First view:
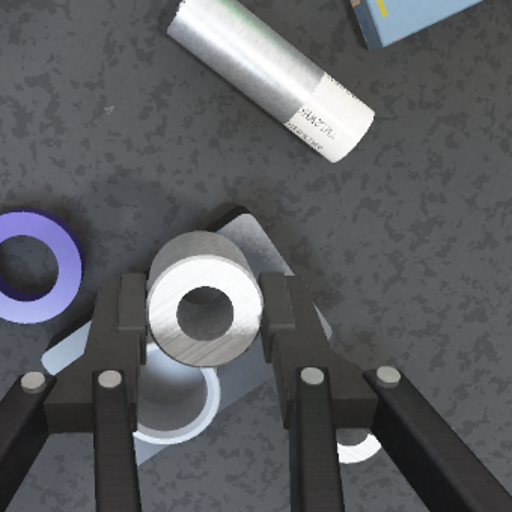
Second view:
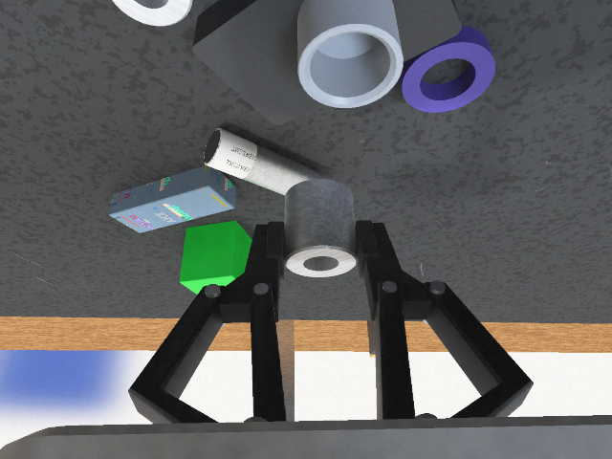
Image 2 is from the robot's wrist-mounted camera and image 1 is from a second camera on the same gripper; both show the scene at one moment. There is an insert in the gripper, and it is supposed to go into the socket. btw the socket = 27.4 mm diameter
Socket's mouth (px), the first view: [164, 394]
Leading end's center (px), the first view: [199, 280]
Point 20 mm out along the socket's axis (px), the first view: [164, 423]
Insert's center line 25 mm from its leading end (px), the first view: [204, 309]
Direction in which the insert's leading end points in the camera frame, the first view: [-0.02, -0.27, 0.96]
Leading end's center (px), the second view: [318, 198]
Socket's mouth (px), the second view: [350, 71]
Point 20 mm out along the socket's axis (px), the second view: [354, 115]
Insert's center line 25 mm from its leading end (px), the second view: [320, 254]
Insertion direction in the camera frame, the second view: [-0.02, -0.88, 0.47]
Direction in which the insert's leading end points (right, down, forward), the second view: [-0.02, -0.88, 0.48]
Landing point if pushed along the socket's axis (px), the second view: [316, 152]
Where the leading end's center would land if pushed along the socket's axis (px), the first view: [196, 261]
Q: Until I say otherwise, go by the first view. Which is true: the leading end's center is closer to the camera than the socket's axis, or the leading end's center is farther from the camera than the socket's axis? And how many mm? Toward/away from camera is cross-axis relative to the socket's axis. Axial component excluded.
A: Closer, 42.8 mm
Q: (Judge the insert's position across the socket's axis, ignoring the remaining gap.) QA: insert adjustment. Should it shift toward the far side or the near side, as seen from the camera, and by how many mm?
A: Far side, 42.8 mm
